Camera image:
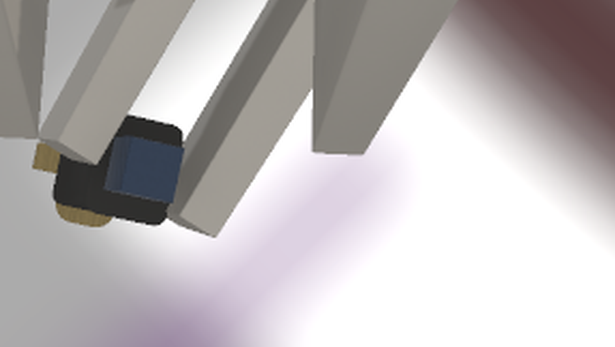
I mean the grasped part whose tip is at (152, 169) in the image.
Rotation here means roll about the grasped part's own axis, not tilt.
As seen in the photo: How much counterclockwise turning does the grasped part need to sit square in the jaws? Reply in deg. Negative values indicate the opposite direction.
-19

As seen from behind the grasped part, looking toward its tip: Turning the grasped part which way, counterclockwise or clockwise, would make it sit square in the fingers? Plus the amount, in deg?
19° counterclockwise

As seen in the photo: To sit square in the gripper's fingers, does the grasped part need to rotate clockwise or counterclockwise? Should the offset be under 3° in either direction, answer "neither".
Clockwise

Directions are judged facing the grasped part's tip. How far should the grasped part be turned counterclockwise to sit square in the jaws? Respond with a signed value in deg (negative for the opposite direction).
-19

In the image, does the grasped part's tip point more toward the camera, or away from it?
Toward
